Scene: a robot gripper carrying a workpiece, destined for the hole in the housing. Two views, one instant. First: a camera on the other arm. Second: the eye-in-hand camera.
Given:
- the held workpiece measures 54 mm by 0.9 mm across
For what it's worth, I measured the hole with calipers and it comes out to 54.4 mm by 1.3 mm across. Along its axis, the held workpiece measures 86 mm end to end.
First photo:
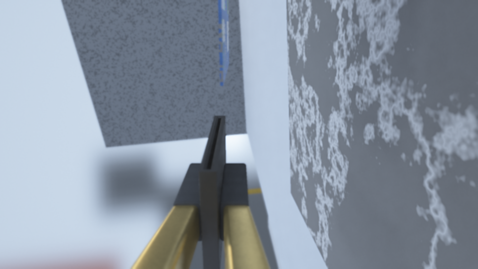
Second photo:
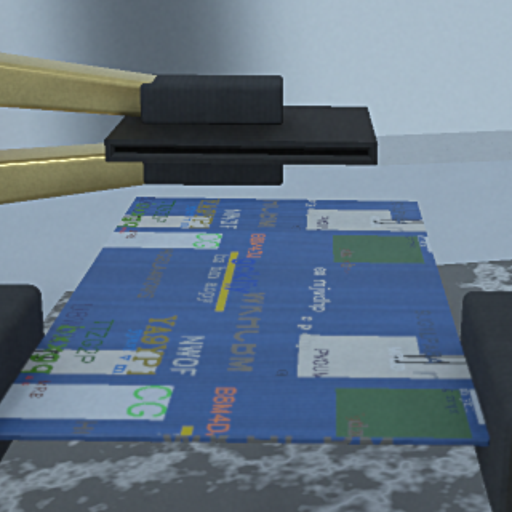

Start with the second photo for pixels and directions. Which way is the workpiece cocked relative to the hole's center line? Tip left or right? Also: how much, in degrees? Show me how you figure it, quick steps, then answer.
Tip at [277, 201]
50 mm back along its center line: [259, 304]
If it were straight, that would be at [265, 305]
The difference has a component of 6.0 px left
At about 7.02 px/mm, that's 6.0 / 7.02 = 0.9 mm
Its tail end leans asin(0.9 / 50) = 1° that way, so its tip points right
Answer: right, 1 degree
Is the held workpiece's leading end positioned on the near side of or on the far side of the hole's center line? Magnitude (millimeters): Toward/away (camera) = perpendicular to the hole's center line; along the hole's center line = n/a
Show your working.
The second photo: tip at [277, 201], hole at [241, 152]
The first photo: tip at [225, 72], hole at [215, 136]
Let g be the gap along the axis, d the offset away from the second photo's camera, and s the offset to the right in the second photo
s ≈ 8.9 mm
In the second photo it looks 7.2 mm out along the axis: 0.26 g + 0.96 d - 0.08 s = 7.2
In the first photo it looks 23.8 mm out along the axis: 0.94 g - 0.09 d + 0.32 s = 23.8
Solving: g = 22.5 mm, d = 2.1 mm
Answer: far side, 2.1 mm
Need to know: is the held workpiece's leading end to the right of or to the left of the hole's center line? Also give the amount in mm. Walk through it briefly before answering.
Tip at [277, 201], hole at [241, 152]
Gap along the axis ≈ 22.4 mm
Pushed straight in, it lands at [280, 169]
Its miss has a component of 41.4 px right
Scale that way ≈ 4.67 px/mm
Offset = 41.4 / 4.67 = 8.9 mm
Answer: right, 8.9 mm
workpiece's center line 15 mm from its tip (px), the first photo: [224, 29]
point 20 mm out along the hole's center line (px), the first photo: [213, 82]
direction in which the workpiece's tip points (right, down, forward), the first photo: [0.00, 0.94, 0.34]
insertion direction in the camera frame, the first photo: [0.00, 0.94, 0.33]
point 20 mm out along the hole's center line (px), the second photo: [234, 178]
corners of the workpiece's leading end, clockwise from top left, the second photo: [143, 196], [409, 200], [409, 205], [143, 201]
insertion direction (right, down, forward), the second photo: [-0.03, -0.29, 0.96]
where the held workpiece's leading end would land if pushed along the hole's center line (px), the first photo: [226, 129]
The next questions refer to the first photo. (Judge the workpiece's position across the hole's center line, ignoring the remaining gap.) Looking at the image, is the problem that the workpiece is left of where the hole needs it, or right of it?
It's right of it.
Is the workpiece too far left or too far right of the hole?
right
